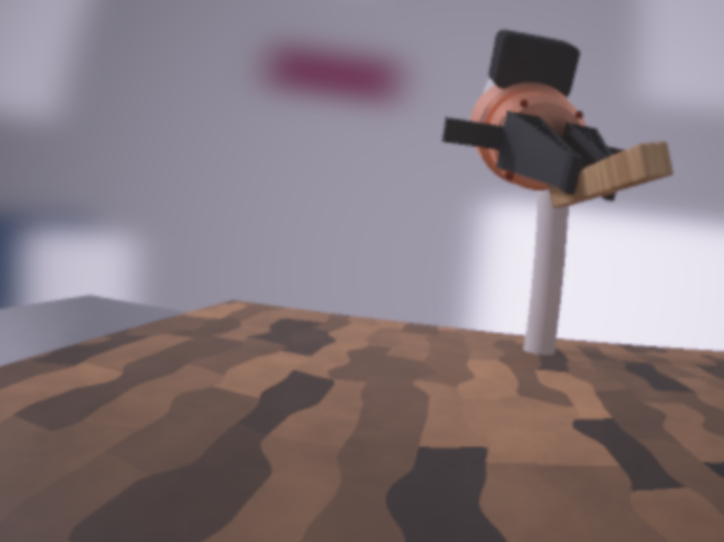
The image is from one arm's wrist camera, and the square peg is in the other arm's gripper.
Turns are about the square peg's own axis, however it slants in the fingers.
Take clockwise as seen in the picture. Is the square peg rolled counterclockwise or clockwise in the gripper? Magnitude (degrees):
16 degrees counterclockwise
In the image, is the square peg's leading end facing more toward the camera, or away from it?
toward
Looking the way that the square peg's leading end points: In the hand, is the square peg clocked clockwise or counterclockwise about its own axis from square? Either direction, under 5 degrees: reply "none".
clockwise
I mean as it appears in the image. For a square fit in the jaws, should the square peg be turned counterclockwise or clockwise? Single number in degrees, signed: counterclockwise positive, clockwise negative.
-16
